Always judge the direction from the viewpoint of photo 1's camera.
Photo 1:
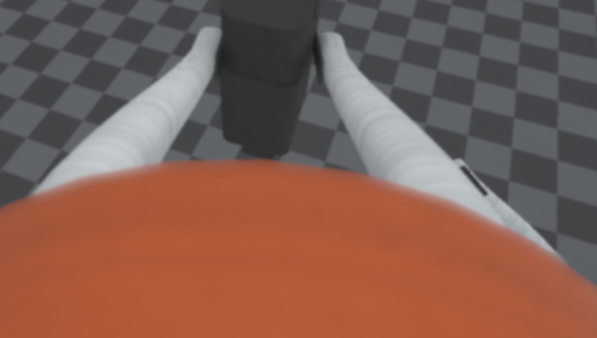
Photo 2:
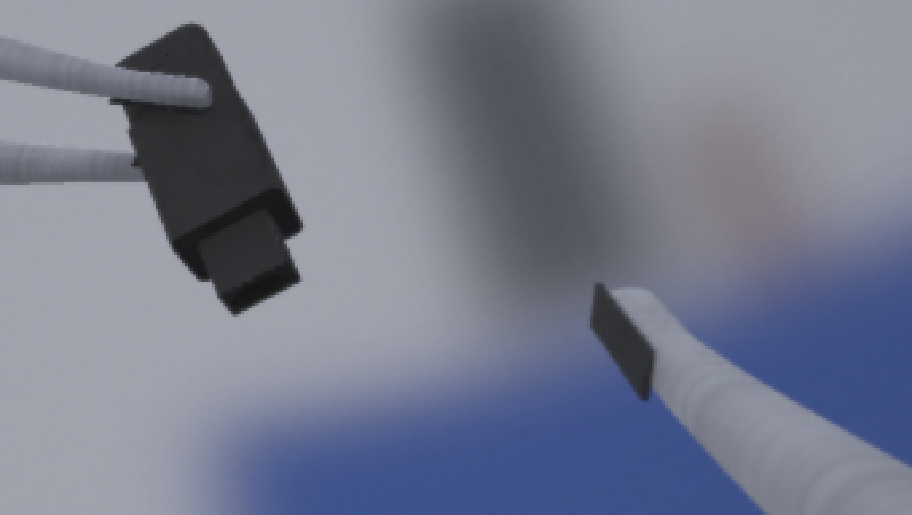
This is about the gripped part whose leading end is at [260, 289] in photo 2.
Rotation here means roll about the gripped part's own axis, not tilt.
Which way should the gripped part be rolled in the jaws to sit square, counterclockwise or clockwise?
Counterclockwise
